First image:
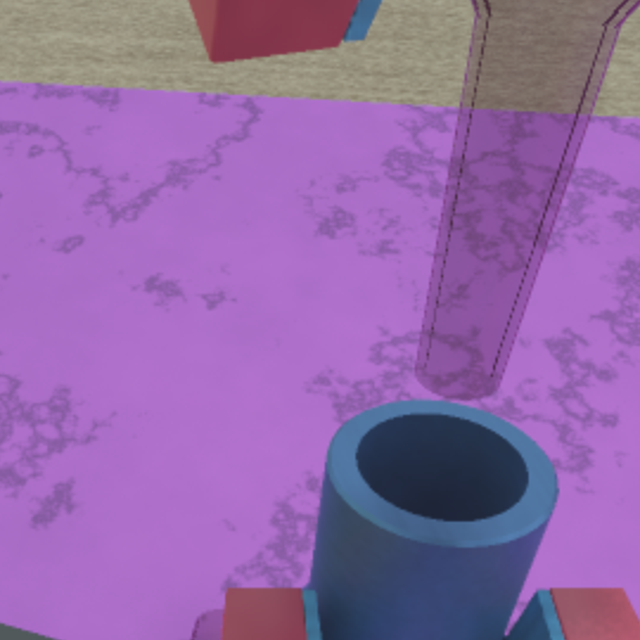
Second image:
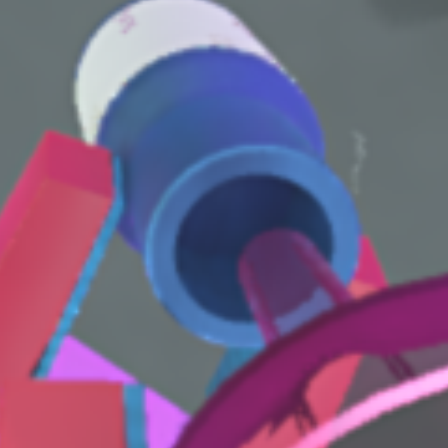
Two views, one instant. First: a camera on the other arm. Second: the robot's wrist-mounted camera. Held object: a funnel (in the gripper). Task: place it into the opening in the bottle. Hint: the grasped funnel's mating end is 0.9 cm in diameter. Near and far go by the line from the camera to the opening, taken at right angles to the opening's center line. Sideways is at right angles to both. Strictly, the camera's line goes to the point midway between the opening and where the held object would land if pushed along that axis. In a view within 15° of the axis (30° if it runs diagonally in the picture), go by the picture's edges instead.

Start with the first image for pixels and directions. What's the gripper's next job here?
It's lined up and straight, so push it straight in.
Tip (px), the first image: (456, 376)
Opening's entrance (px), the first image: (440, 463)
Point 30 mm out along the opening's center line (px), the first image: (527, 126)
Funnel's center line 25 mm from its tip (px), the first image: (536, 60)
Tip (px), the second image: (278, 267)
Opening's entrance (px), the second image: (253, 250)
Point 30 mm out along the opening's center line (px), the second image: (324, 385)
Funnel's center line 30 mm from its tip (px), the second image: (365, 417)
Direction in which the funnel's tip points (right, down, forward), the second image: [-0.01, -0.34, 0.94]
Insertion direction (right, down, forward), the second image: [0.00, -0.35, 0.94]
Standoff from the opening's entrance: 9 mm
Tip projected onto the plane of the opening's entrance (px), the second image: (261, 235)
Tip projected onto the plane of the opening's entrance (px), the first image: (437, 452)

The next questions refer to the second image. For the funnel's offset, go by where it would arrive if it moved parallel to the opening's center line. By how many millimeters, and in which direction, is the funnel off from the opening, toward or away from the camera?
1 mm toward the camera
